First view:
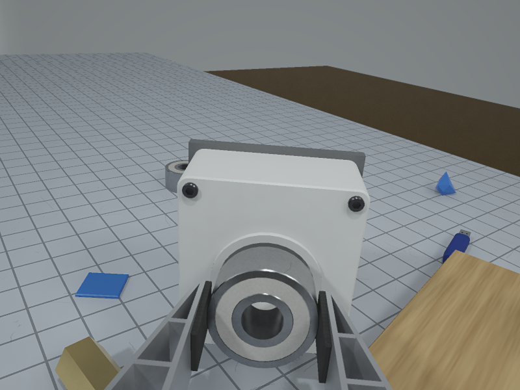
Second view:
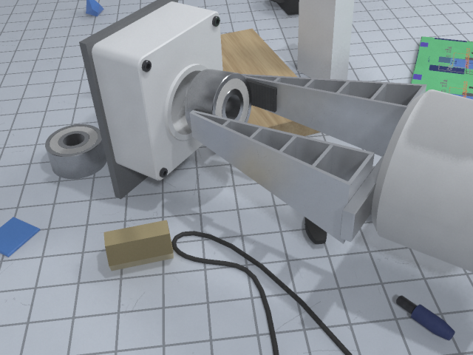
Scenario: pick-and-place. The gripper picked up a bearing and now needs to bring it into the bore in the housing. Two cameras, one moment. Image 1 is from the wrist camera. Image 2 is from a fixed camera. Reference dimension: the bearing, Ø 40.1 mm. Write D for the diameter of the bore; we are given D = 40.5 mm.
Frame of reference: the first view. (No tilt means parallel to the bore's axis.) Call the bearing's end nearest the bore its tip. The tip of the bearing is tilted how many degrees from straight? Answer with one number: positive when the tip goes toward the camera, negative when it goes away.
-7°
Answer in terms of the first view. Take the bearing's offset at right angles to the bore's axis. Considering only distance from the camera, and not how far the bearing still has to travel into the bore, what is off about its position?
It is too close to the camera
